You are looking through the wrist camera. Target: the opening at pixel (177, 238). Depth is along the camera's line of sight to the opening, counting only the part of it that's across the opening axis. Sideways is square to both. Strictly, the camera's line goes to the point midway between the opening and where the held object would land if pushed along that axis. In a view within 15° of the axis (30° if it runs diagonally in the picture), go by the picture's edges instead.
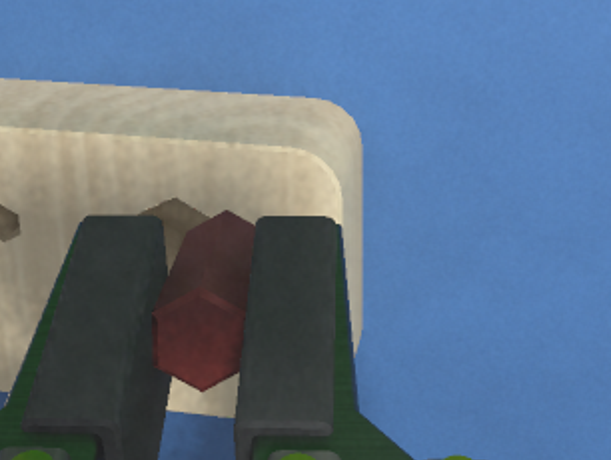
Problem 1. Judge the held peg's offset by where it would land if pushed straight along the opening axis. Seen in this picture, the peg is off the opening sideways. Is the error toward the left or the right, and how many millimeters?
Toward the right, 8 mm
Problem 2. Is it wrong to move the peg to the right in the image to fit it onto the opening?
Yes
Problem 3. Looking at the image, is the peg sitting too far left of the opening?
No
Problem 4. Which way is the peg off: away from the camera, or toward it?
toward
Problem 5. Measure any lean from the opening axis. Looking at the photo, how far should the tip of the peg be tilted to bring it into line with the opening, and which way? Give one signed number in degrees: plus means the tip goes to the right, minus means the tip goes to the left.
3°
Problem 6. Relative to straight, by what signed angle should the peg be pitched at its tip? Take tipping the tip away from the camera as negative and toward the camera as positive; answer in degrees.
+15°
